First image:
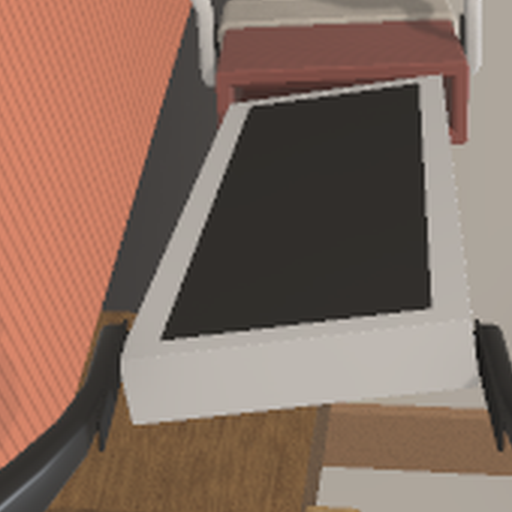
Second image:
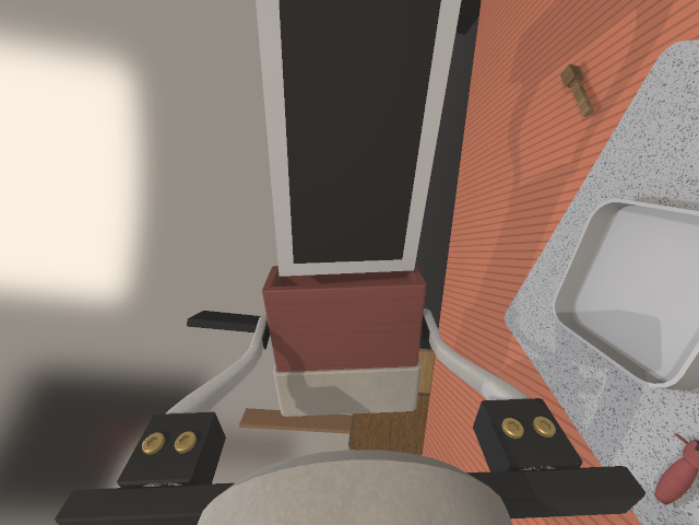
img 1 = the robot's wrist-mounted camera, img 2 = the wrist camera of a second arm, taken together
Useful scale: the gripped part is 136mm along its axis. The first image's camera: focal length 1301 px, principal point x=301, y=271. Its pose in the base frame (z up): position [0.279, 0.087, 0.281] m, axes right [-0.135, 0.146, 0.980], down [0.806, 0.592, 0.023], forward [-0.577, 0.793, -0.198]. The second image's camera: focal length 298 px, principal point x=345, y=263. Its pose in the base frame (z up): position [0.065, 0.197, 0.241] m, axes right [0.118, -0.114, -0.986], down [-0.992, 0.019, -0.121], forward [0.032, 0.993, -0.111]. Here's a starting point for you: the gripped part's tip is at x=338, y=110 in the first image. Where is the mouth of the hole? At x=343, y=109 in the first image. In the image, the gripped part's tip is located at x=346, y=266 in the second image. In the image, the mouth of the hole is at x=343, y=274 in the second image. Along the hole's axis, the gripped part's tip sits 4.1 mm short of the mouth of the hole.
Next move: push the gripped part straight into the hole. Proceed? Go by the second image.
Not yet. Swing the gripped part's tail end 4 deg to the left and 3 deg away from the viewer, pivoting on its tip. Roll it 7 deg clockwise, as seen from its tail end. Shift the gripped part 1.3 mm to the left and 1.0 mm away from the viewer. Then slide it straight in.
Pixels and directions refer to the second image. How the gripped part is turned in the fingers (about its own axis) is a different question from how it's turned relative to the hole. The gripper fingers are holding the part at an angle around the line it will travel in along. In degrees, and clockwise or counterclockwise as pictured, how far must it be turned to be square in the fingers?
9 degrees, clockwise
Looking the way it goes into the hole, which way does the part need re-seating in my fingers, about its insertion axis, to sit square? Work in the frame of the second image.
Clockwise
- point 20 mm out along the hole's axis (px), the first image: x=345, y=136
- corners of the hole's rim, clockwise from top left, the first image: x=232, y=88, x=452, y=79, x=452, y=129, x=236, y=138
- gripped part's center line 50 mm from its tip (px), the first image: x=327, y=178
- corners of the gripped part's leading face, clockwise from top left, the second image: x=280, y=261, x=405, y=257, x=413, y=270, x=279, y=276
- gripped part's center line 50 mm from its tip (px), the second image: x=353, y=123
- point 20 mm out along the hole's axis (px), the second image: x=341, y=226
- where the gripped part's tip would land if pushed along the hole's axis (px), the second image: x=346, y=275
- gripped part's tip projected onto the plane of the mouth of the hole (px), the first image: x=337, y=105
